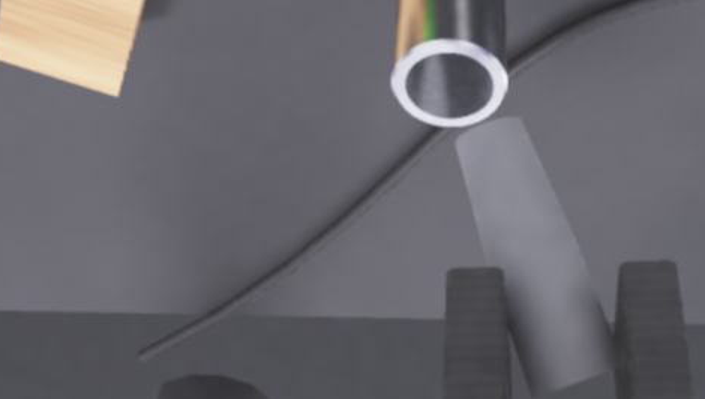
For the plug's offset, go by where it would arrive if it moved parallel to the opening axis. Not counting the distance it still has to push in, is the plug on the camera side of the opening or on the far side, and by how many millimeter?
On the camera side, 2.5 mm.
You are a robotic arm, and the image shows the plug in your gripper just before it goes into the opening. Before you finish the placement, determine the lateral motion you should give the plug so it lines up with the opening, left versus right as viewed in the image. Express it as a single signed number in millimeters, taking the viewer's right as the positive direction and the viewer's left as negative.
-5.7 mm
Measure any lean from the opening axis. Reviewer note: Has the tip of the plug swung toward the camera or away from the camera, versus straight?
The tip has swung 29° toward the camera.
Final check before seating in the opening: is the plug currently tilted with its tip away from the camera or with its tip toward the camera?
It is tilted with its tip 29° toward the camera.
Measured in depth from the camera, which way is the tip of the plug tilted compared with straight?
Toward the camera
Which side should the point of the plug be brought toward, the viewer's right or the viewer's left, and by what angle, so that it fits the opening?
The viewer's right, 20°
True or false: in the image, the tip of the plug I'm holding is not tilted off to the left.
False
